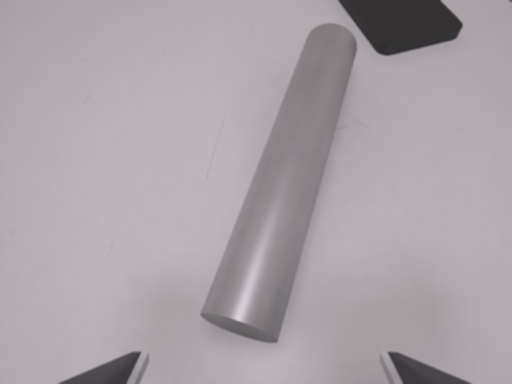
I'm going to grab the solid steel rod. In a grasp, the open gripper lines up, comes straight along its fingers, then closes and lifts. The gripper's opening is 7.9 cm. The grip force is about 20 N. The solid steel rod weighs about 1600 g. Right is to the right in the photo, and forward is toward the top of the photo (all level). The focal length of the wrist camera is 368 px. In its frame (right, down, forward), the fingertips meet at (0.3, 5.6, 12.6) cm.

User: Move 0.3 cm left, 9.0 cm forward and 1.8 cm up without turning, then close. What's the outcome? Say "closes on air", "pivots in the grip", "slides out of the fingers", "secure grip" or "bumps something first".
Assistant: closes on air
